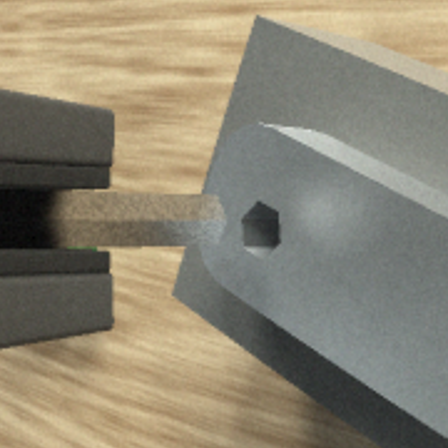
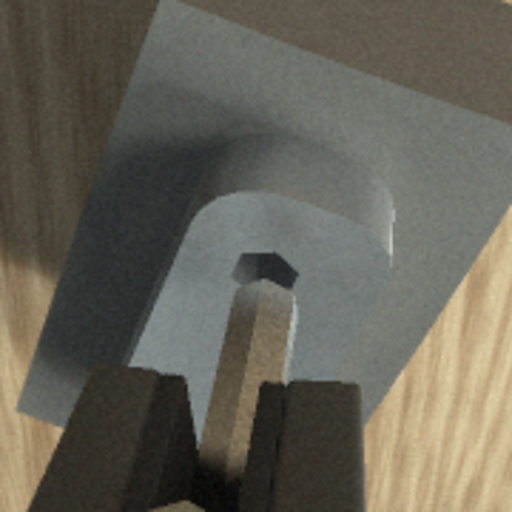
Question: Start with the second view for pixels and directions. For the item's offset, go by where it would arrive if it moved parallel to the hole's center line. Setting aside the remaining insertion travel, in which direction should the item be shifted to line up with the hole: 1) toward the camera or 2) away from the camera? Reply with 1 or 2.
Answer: 2
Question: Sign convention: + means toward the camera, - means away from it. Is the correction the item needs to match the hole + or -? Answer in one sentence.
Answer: The correction is -.
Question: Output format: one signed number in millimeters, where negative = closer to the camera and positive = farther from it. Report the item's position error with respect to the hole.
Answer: -2.4
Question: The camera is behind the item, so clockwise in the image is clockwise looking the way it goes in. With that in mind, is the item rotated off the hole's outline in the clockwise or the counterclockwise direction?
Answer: It's rotated off in the counterclockwise direction.
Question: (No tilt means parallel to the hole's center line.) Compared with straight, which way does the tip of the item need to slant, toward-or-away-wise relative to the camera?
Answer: Toward the camera
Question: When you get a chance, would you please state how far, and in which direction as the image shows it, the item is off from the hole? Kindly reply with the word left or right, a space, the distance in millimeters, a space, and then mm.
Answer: right 0.7 mm
